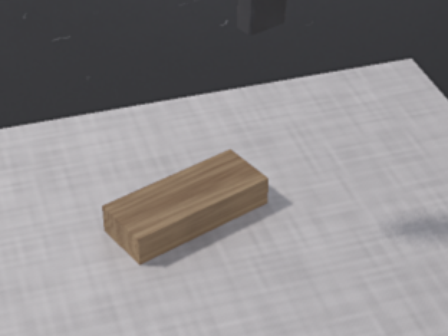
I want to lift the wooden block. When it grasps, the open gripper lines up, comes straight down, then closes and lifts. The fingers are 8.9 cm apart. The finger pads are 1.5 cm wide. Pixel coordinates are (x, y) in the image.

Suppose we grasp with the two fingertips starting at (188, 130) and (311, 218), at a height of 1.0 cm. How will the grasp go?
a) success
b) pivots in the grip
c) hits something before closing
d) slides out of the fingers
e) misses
a
